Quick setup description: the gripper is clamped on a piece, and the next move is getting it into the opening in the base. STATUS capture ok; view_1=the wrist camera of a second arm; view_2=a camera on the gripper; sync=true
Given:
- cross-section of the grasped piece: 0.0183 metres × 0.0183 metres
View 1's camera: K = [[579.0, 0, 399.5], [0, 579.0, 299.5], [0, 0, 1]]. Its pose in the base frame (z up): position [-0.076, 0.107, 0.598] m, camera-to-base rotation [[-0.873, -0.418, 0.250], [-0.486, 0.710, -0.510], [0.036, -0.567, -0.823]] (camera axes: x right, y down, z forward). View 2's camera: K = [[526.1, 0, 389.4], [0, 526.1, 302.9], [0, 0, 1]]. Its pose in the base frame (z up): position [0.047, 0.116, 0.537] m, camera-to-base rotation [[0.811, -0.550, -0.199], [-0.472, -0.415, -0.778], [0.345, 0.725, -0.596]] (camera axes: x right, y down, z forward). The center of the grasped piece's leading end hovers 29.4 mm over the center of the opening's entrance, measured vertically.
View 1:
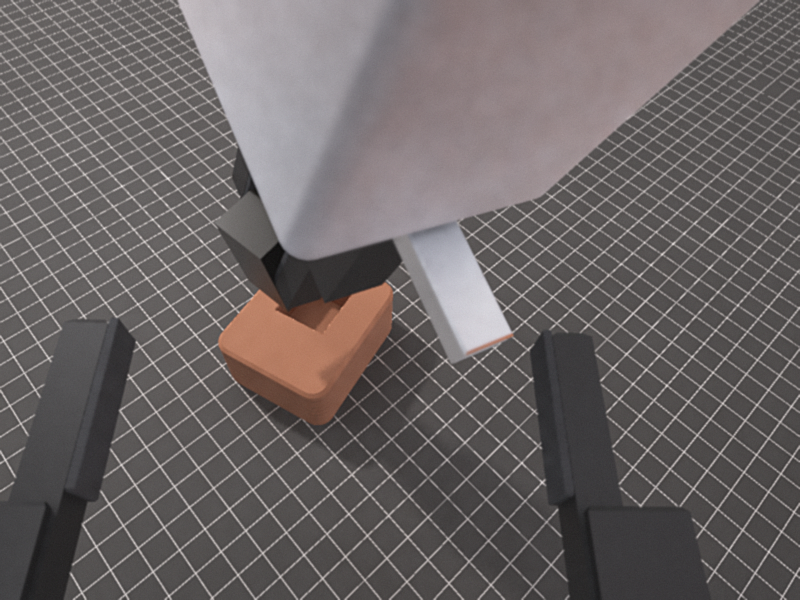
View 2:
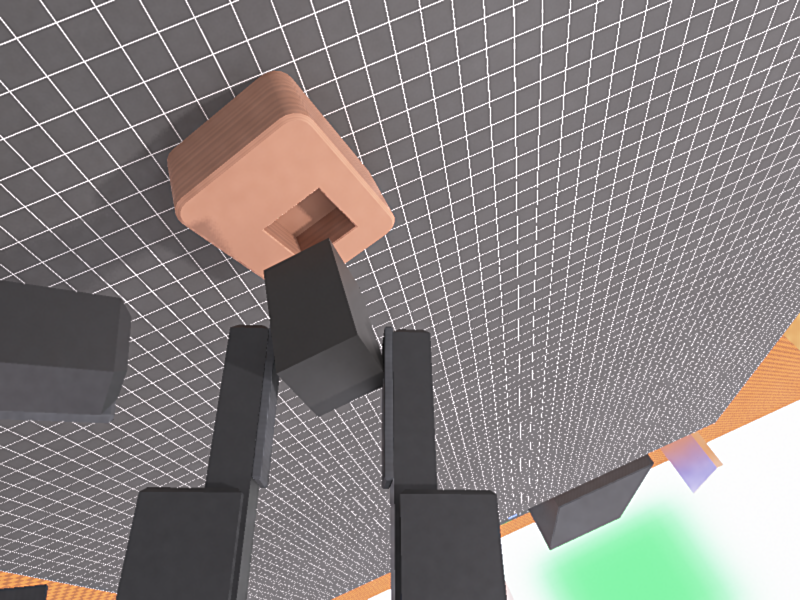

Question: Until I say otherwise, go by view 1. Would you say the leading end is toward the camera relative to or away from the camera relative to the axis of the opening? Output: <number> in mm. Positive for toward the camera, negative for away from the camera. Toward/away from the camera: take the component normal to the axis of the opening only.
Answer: 9
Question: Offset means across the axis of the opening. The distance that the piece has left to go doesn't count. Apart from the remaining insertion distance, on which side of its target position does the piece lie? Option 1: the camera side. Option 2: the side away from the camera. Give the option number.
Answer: 1
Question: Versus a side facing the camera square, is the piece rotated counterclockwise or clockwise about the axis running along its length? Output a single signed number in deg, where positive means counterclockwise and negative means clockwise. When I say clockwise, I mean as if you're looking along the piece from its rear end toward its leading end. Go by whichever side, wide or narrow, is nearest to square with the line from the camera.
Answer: 24
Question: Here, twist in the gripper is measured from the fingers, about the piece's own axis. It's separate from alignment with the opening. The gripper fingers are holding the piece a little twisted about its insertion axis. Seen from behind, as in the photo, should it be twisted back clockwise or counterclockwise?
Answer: Clockwise
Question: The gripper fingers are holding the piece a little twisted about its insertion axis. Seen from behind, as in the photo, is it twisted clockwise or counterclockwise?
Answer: Counterclockwise
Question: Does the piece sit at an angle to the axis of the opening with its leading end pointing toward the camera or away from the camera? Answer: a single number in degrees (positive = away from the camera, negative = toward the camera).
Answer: 8
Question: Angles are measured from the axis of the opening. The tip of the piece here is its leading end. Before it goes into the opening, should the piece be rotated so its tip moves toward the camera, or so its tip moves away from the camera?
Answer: It should be rotated so its tip moves toward the camera.
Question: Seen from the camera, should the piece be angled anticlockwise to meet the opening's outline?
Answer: Yes
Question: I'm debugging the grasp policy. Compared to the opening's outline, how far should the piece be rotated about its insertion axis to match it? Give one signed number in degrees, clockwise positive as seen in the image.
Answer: -11°
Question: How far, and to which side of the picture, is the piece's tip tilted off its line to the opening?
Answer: 6° to the right
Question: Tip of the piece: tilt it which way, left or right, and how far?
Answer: 6° to the left
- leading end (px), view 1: (287, 276)
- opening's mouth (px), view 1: (314, 301)
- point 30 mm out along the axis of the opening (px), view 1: (306, 251)
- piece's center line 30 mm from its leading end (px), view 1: (264, 227)
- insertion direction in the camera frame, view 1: [-0.04, 0.57, 0.82]
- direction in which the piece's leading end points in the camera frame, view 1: [0.04, 0.43, 0.90]
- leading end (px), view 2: (313, 278)
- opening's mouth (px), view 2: (311, 228)
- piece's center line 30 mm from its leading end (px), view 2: (333, 363)
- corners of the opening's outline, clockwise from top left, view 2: (263, 230), (318, 188), (356, 226), (305, 263)
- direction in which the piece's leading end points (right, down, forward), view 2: [-0.25, -0.65, 0.72]
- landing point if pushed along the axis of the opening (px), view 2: (287, 208)
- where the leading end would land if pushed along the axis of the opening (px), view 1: (297, 324)
